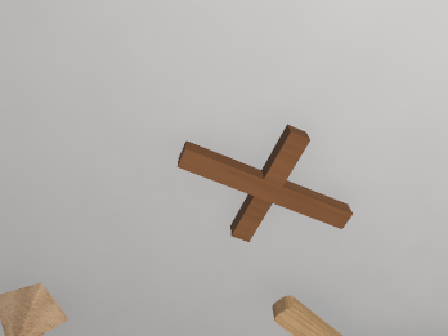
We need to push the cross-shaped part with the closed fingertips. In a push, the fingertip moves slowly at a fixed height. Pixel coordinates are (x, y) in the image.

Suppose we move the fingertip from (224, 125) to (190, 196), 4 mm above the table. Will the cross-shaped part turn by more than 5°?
Yes.
